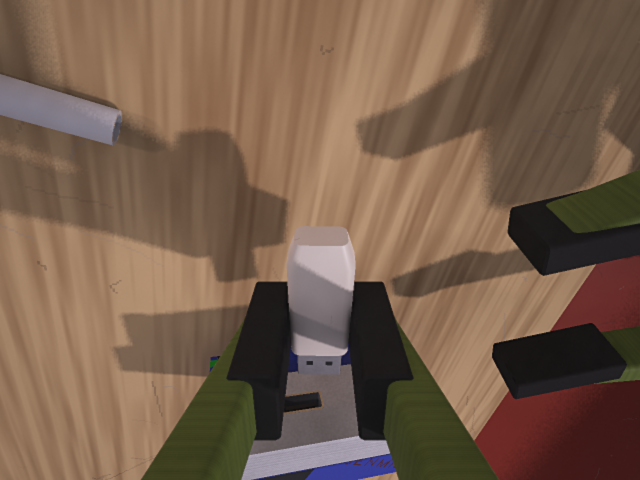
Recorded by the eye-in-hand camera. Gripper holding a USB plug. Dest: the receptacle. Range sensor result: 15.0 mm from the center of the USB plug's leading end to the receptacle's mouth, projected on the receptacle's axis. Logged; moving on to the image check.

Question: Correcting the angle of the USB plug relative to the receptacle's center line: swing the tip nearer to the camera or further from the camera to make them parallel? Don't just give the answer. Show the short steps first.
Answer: If it were straight, the USB plug would be seen about 39° from end-on
It's seen about 33° from end-on
Its tail end leans 39 - 33 = 6° nearer to the camera, so its tip points further from the camera
So: nearer
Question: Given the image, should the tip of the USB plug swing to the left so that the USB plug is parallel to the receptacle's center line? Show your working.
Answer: Tip at [319, 367]
30 mm back along its center line: [320, 295]
If it were straight, that would be at [325, 287]
The difference has a component of 4.4 px to the left
At about 4.09 px/mm, that's 4.4 / 4.09 = 1.1 mm
Its tail end leans asin(1.1 / 30) = 2° that way, so its tip points to the right
So: yes
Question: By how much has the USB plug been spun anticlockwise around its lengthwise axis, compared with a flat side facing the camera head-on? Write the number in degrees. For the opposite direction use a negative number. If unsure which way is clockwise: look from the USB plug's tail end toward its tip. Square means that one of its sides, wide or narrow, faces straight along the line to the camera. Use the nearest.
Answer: 1
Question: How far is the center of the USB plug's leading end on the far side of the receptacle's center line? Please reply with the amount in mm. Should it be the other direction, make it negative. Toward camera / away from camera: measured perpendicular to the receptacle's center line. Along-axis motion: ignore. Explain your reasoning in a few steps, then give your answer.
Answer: Tip at [319, 367], receptacle at [300, 402]
Gap along the axis ≈ 15.0 mm
Pushed straight in, it lands at [316, 399]
Its miss has a component of 3.4 px further from the camera
Scale that way ≈ 2.9 px/mm
Offset = 3.4 / 2.9 = 1.2 mm
So: 1.2
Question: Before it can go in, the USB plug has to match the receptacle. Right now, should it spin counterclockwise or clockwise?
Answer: counterclockwise
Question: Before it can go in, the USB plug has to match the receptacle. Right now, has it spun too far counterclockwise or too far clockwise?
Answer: clockwise
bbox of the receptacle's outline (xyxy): [279, 391, 322, 413]
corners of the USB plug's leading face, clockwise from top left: [298, 360], [339, 361], [340, 375], [298, 374]
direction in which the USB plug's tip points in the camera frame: [-0.01, 0.79, 0.61]
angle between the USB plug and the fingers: 76 deg
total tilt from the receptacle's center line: 6 deg
